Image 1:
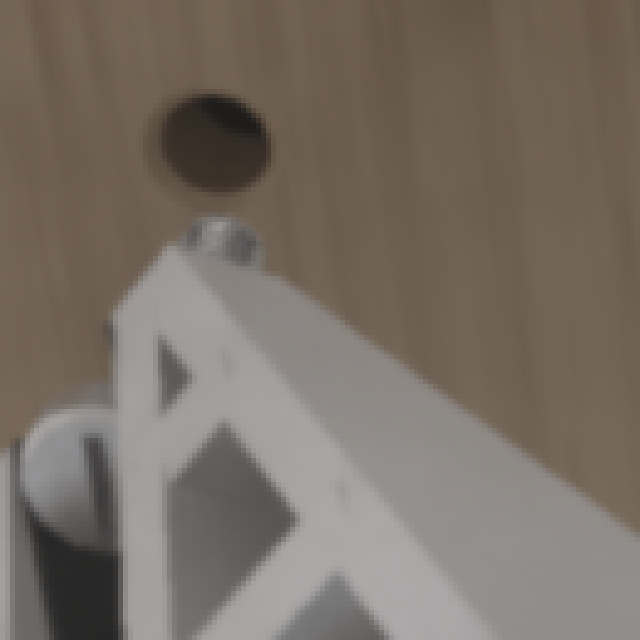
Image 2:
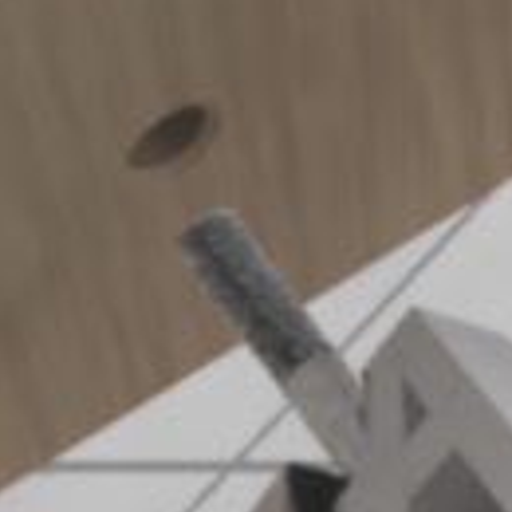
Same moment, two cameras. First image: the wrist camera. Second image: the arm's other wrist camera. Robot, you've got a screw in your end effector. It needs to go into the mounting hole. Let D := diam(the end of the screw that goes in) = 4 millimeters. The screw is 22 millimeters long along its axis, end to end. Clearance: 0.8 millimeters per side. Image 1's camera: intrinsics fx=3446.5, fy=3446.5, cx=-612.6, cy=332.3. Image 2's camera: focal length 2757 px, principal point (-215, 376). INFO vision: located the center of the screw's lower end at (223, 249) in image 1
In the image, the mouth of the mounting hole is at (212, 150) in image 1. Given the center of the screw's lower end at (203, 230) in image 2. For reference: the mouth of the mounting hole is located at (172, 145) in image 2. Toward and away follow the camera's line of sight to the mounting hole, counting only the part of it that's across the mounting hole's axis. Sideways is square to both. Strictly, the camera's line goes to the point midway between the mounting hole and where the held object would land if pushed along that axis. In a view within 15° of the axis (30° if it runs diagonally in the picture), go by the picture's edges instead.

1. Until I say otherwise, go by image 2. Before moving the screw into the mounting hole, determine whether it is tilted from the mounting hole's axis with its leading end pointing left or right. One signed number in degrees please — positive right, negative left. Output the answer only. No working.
0.0
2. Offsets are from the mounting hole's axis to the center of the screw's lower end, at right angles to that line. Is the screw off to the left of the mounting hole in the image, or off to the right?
It's off to the left.
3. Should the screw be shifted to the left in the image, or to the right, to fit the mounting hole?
It should be shifted to the right.
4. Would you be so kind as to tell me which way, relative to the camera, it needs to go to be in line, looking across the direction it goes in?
Away from the camera
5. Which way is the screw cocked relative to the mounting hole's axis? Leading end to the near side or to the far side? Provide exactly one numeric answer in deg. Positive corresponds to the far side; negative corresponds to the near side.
0.0
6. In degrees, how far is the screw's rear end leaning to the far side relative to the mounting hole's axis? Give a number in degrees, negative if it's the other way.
0.0
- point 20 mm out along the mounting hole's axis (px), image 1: (104, 348)
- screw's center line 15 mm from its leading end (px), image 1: (143, 406)
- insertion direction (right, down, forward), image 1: [0.43, -0.49, 0.76]
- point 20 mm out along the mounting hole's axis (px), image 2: (359, 391)
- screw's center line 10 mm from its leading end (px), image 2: (297, 356)
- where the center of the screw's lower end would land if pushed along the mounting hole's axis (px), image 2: (140, 146)
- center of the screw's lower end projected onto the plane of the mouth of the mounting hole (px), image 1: (257, 183)
